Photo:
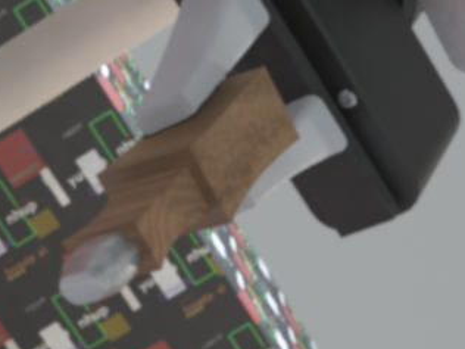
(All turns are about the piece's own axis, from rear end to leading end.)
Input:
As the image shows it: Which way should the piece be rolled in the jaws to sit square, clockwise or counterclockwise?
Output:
Counterclockwise

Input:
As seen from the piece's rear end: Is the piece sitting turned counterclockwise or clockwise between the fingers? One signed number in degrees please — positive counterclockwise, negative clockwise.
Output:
5.4

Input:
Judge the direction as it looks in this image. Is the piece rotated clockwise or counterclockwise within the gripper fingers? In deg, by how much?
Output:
Clockwise, 5.4°
